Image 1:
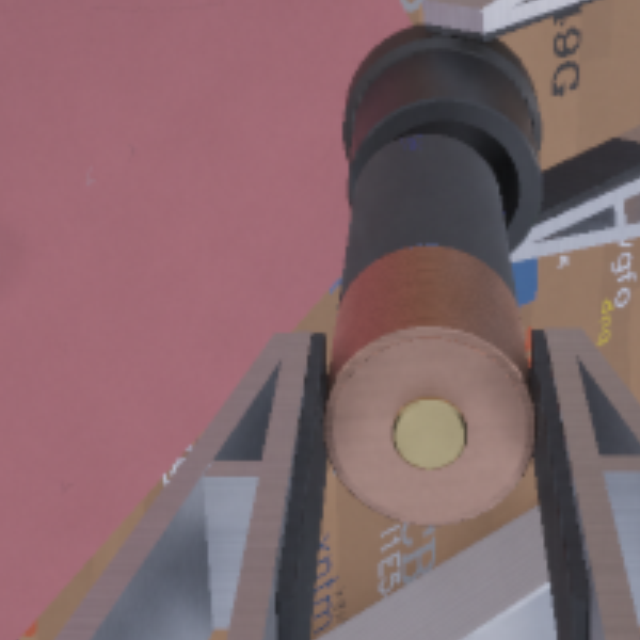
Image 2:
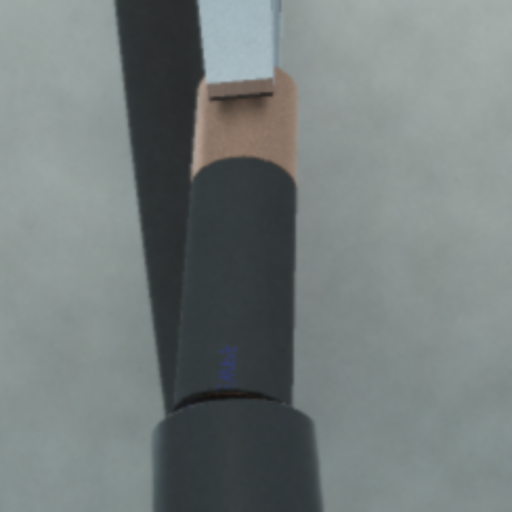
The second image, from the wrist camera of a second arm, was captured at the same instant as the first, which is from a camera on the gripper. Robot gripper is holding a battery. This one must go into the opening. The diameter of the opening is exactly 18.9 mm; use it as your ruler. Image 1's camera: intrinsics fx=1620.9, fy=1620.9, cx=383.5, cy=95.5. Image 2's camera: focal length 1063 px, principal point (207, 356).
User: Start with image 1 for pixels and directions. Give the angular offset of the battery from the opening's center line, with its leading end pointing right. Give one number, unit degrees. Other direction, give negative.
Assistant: 0.0
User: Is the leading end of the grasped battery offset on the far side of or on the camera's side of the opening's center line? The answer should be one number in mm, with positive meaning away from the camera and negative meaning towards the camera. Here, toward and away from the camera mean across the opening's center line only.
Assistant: +0.1
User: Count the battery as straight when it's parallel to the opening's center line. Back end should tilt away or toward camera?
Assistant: away
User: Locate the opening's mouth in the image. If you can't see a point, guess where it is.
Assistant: (445, 190)
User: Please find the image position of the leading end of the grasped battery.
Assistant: (426, 204)
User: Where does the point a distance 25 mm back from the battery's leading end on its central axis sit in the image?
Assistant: (427, 271)
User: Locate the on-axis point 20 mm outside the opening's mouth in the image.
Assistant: (448, 256)
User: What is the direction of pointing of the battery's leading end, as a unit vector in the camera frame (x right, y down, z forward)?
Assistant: [0.02, -0.23, 0.97]
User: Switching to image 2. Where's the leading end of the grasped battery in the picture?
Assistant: (232, 417)
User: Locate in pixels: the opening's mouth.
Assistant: (233, 434)
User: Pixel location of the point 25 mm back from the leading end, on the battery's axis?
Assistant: (239, 280)
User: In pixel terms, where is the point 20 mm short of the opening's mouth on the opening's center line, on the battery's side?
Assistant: (227, 319)
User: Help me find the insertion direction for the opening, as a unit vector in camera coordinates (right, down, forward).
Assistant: [0.04, 0.87, -0.49]
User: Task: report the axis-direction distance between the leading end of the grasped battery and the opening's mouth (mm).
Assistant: 3.9
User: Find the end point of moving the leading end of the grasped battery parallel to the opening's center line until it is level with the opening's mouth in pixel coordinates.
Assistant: (233, 441)
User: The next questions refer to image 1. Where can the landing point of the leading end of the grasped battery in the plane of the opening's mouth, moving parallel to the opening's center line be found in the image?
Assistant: (426, 192)
